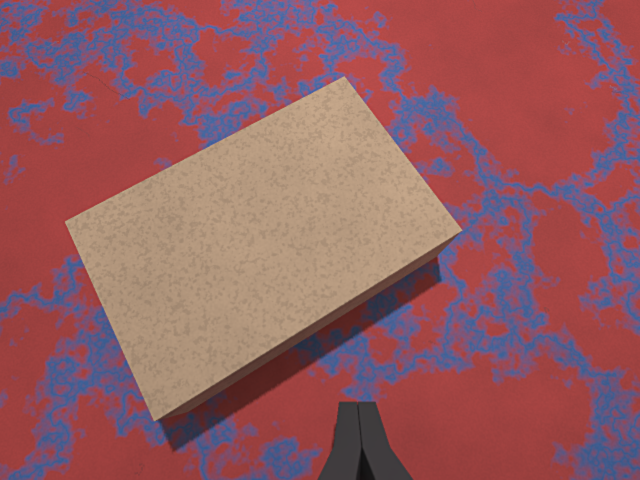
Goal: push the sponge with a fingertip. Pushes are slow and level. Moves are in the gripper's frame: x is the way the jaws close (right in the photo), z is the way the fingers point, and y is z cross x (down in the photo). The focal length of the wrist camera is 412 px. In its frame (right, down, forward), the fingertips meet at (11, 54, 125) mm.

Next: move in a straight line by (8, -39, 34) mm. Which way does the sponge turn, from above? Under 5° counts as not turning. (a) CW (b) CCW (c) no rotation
b

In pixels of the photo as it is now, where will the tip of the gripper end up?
(375, 254)

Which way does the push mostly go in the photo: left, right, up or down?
up

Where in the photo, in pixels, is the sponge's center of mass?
(268, 240)

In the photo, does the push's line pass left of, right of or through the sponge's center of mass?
Right of it

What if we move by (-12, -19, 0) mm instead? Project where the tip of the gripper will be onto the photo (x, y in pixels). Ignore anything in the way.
(315, 369)
